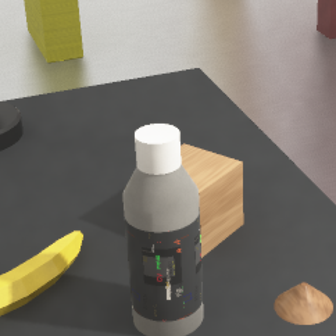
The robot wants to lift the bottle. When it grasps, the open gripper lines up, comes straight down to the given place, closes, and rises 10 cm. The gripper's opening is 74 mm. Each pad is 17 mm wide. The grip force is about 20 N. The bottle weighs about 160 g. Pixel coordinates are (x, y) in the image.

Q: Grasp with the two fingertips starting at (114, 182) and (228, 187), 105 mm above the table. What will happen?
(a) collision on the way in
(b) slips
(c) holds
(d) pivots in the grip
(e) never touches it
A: c
